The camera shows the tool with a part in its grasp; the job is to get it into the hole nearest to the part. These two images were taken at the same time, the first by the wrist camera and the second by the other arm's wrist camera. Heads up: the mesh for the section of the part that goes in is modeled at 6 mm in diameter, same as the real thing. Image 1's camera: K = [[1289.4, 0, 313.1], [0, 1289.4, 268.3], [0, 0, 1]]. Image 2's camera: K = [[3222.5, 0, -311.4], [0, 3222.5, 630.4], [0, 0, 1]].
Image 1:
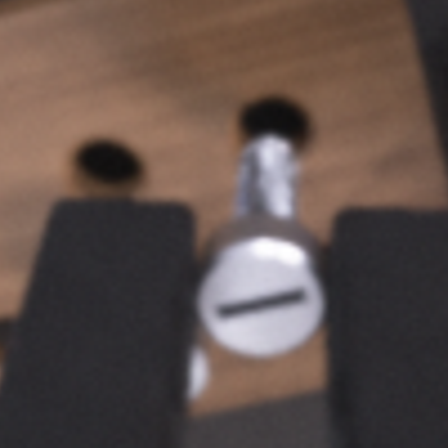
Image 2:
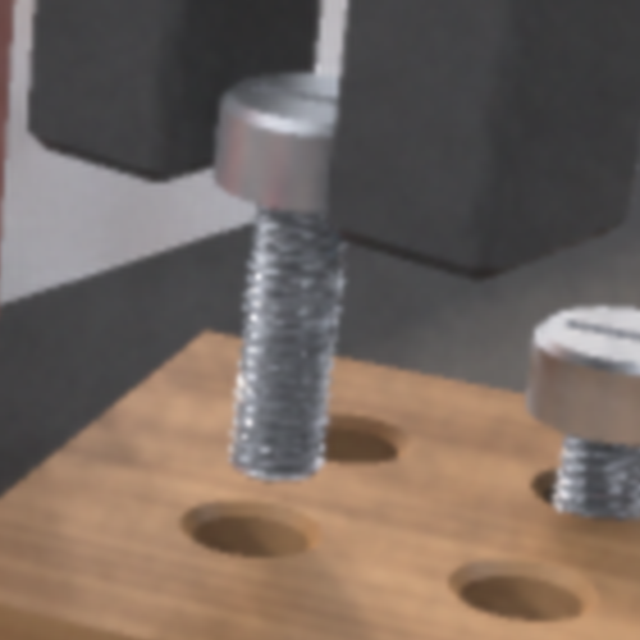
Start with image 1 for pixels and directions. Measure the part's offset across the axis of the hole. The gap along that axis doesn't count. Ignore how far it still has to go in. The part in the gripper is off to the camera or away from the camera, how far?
Away from the camera, 1.4 mm.
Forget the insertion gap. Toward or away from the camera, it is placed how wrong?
Too far away from the camera
